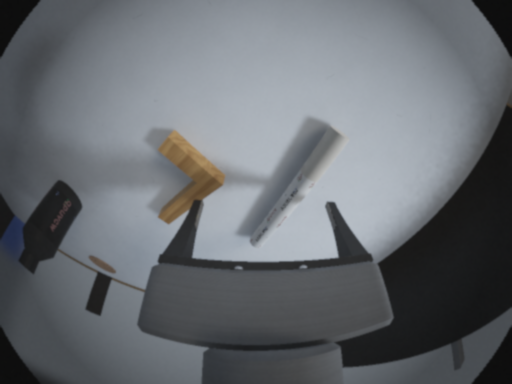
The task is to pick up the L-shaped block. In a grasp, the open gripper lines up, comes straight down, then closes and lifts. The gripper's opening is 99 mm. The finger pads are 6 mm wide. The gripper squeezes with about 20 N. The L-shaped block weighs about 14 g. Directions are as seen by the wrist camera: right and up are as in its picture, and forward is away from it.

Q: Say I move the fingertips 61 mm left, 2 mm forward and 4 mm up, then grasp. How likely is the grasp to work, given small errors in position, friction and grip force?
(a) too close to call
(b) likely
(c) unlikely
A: a
